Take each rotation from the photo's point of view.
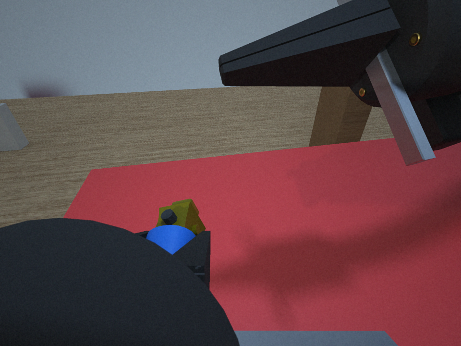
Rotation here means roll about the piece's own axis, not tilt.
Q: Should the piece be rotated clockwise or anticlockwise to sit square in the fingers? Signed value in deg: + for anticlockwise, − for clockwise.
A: -16
